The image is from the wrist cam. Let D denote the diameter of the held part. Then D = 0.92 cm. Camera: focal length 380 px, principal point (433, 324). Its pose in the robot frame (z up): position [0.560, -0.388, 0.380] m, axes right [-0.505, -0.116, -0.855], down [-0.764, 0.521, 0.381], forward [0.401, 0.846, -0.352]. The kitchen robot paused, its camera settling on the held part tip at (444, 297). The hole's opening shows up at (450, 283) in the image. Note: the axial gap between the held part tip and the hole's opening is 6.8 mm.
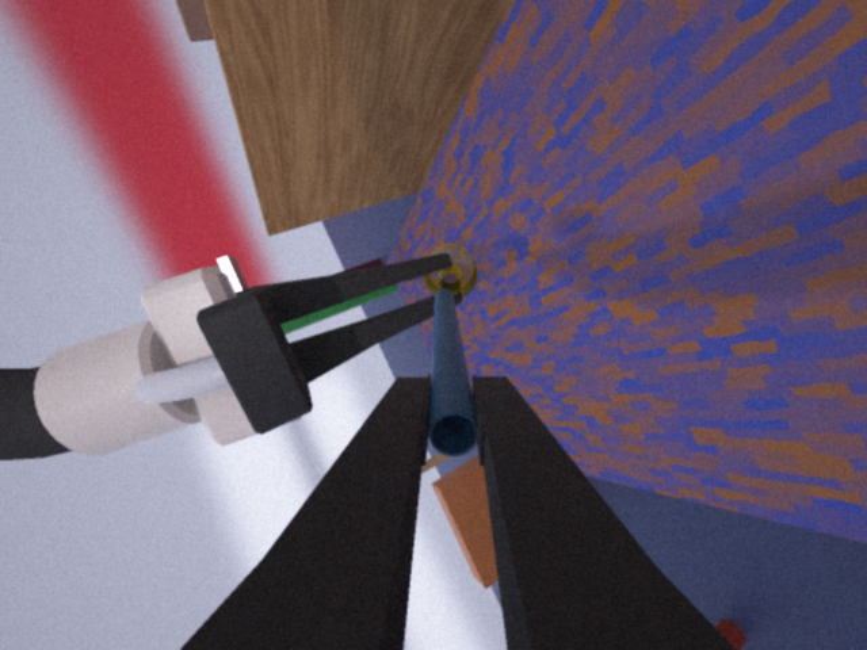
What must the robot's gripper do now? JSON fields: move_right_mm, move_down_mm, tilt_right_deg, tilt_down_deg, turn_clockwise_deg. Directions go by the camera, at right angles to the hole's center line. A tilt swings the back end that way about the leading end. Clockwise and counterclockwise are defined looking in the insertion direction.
{"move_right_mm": 3.2, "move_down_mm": -6.0, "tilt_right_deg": -2, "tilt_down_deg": -1, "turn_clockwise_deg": 0}
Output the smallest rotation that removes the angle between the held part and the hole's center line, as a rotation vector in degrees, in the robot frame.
[0, 1, 2]
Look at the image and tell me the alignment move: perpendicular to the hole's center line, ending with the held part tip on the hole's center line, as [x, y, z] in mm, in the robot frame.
[2.1, -4.8, -4.3]
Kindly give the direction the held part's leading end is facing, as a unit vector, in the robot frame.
[0.59, 0.66, -0.45]
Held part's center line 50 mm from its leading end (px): (446, 326)
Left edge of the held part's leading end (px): (434, 297)
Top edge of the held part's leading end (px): (444, 288)
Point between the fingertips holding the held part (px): (451, 388)
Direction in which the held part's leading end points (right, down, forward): [0.01, -0.28, 0.96]
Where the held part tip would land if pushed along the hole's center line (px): (444, 294)
